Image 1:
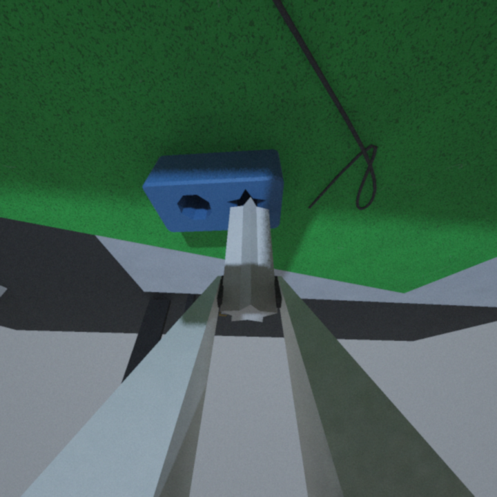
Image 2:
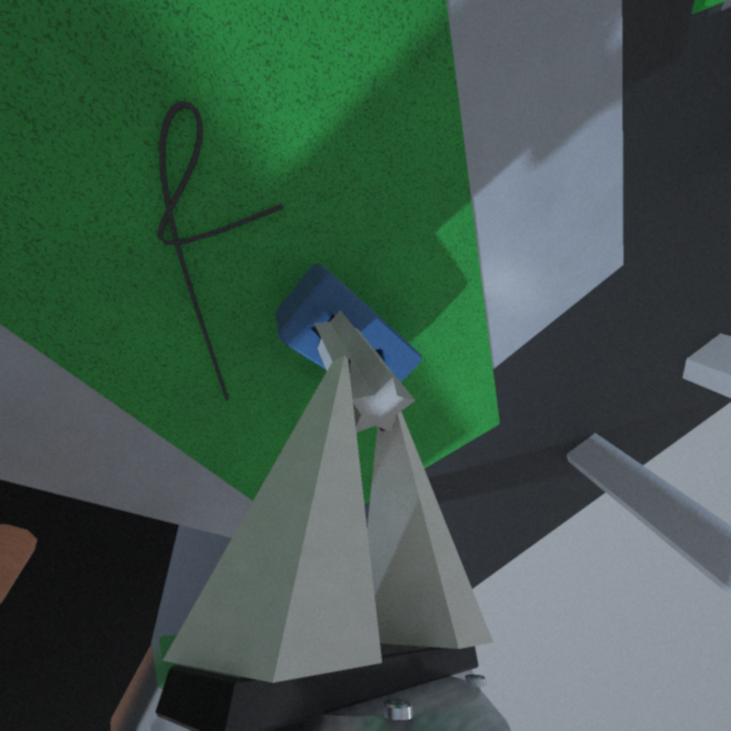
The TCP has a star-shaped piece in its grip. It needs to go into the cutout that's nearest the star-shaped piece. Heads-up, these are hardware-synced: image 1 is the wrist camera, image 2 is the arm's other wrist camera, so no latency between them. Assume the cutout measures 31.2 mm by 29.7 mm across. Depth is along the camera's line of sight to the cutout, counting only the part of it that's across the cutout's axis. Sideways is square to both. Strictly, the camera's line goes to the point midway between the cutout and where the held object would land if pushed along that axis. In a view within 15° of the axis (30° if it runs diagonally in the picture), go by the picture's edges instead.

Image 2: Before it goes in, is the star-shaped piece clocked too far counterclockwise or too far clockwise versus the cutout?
clockwise

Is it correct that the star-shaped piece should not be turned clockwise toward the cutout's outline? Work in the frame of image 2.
Yes

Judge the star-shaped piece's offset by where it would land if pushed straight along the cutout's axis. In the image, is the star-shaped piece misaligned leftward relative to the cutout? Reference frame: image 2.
No

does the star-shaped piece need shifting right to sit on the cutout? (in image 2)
no

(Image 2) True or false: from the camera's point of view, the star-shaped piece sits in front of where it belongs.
True

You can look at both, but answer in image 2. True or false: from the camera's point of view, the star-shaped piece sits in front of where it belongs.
True
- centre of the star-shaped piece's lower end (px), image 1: (249, 213)
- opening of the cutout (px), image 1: (246, 205)
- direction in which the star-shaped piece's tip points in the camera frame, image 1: [0.01, -0.80, 0.60]
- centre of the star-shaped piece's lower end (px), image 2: (335, 333)
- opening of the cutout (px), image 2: (332, 334)
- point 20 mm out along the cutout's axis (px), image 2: (339, 347)
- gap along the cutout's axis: 5 mm
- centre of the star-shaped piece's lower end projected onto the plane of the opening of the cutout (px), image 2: (333, 329)
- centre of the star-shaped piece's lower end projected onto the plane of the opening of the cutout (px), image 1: (249, 208)

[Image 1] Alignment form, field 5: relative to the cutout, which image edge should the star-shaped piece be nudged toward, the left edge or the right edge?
Left edge

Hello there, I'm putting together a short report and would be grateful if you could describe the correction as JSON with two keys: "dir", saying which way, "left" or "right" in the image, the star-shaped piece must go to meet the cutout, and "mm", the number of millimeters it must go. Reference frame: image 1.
{"dir": "left", "mm": 2}
